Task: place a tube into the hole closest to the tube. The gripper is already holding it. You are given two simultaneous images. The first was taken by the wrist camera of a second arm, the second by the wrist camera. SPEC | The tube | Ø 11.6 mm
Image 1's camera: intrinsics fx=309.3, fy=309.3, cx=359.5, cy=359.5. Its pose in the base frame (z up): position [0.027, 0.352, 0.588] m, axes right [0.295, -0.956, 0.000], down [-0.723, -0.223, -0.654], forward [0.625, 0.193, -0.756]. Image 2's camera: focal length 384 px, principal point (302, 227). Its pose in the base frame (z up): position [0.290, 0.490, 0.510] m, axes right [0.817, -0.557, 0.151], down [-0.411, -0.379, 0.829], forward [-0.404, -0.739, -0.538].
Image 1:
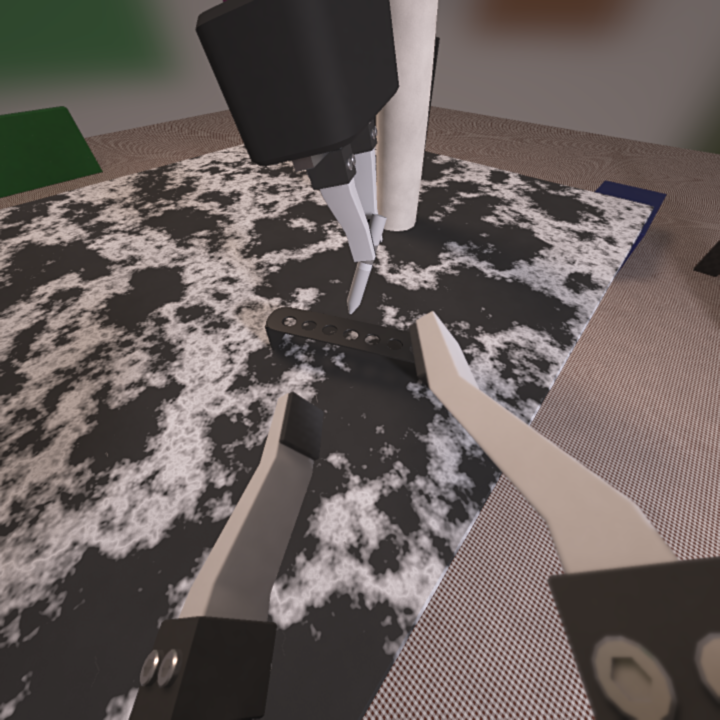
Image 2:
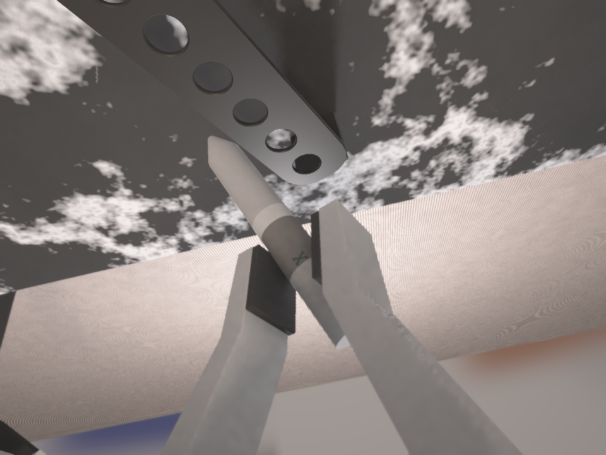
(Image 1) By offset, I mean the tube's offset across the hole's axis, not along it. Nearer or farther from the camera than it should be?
nearer
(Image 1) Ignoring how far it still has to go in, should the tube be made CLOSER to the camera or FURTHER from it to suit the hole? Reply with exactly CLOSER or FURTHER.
FURTHER
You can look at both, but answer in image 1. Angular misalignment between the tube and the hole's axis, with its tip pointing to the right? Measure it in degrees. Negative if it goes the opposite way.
-17
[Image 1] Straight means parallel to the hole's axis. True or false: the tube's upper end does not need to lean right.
true
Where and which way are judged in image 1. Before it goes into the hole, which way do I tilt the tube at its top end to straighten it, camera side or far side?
Camera side
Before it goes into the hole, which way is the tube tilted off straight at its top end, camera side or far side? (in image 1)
Far side
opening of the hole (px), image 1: (350, 334)
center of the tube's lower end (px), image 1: (350, 313)
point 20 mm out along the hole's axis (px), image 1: (350, 318)
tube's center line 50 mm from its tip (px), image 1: (367, 256)
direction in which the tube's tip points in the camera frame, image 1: [-0.28, 0.82, 0.50]
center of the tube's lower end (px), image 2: (211, 139)
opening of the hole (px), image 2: (213, 78)
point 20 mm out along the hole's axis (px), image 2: (214, 114)
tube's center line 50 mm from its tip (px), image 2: (287, 241)
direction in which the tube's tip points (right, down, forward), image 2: [-0.54, -0.68, 0.50]
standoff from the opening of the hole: 29.2 mm
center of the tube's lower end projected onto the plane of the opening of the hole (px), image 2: (209, 85)
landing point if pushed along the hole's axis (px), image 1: (350, 336)
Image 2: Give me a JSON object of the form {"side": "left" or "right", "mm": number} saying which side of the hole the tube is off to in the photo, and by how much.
{"side": "left", "mm": 1.3}
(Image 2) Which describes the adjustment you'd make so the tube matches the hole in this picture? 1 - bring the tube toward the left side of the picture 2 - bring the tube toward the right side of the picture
2
